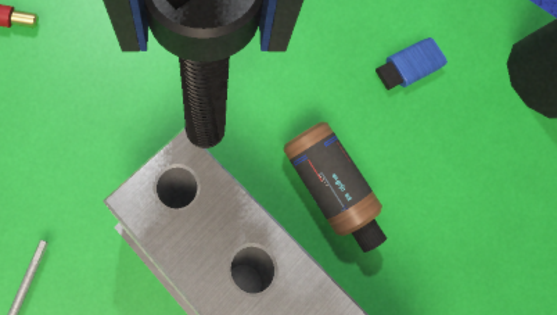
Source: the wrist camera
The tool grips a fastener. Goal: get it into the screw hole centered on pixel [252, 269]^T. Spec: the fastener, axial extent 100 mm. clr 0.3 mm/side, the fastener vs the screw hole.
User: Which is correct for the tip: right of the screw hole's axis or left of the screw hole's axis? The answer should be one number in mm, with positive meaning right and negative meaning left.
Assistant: -18.2

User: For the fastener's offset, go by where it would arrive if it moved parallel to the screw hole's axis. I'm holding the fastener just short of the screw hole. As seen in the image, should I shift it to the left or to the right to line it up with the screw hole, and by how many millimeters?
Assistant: To the right, 18.2 mm

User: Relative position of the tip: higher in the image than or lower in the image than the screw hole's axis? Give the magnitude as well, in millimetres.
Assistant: 49.9 mm higher

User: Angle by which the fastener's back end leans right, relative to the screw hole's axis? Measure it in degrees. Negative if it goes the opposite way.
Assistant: 0

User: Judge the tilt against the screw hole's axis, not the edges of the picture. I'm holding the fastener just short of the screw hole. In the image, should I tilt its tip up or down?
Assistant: Up

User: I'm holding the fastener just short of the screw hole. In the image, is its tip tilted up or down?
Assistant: Down
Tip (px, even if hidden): (205, 130)
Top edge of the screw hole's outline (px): (252, 246)
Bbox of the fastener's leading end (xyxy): [187, 113, 223, 147]
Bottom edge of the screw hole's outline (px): (253, 293)
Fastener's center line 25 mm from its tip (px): (204, 104)
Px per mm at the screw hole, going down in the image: 2.8
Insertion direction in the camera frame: [0.00, 0.47, 0.88]
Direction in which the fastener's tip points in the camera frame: [0.00, 0.51, 0.86]

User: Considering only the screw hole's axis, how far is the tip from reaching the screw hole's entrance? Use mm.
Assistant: Unclear when looking along the axis: probably 0 to 23 mm. A look from the side would help.
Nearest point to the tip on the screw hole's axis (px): (255, 264)
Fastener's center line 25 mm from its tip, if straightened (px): (204, 107)
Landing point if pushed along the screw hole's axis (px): (205, 141)
